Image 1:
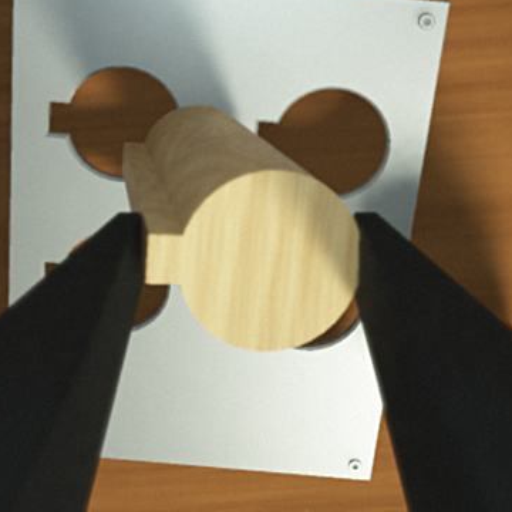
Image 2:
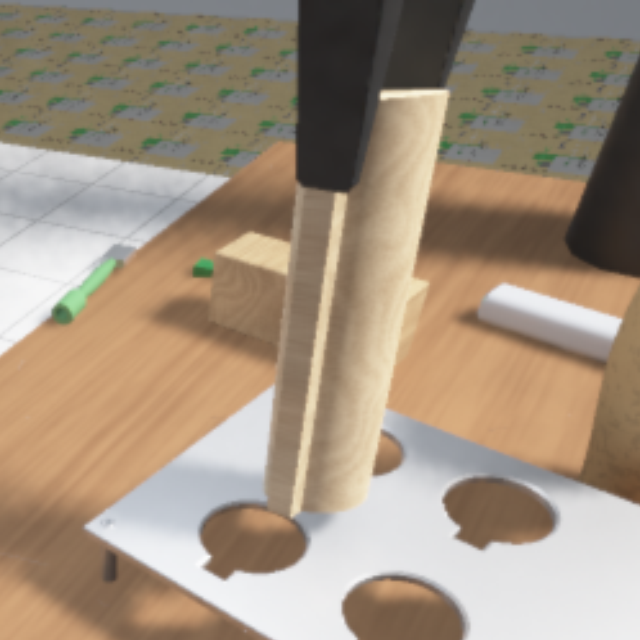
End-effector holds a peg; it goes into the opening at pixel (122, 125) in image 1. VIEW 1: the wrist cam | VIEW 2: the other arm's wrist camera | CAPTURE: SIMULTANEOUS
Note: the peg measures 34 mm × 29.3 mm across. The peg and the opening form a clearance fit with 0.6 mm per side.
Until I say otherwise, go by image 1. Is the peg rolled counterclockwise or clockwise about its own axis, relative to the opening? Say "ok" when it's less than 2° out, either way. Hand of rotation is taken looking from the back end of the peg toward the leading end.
ok
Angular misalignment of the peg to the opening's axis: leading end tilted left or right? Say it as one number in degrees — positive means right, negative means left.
-7
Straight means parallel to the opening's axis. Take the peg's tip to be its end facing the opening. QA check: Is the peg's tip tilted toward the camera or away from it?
The tip is tilted 11° away from the camera.
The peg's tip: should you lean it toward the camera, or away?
toward
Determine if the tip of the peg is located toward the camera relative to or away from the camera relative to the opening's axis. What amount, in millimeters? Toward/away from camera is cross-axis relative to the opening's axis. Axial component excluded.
Away, 0.3 mm
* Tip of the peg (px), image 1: [197, 160]
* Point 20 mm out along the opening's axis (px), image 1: [111, 146]
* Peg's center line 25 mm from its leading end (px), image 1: [210, 178]
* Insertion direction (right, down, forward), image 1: [0.00, -0.31, 0.95]
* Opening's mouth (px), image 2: [253, 535]
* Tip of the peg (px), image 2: [314, 489]
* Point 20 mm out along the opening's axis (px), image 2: [263, 481]
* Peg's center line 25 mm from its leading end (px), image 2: [327, 407]
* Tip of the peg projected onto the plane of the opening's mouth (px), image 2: [310, 507]
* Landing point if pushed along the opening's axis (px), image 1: [198, 152]
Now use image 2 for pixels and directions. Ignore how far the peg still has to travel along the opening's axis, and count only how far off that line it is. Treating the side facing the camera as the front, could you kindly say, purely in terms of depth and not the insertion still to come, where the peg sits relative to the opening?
Behind it
